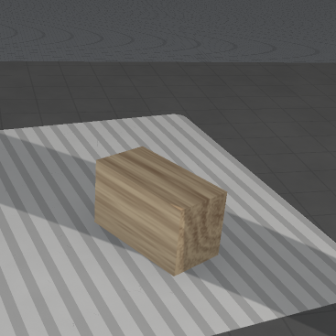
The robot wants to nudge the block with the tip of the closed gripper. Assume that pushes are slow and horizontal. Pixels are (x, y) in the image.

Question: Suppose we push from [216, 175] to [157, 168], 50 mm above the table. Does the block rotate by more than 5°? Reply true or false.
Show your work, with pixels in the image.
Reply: In the image, it goes mostly left.
The center of mass is at [157, 207]. Projected to the push's height, it's at [159, 183].
The push's line passes above the center of mass.
Pushing left, above the center of mass, turns it counterclockwise.
Answer: true
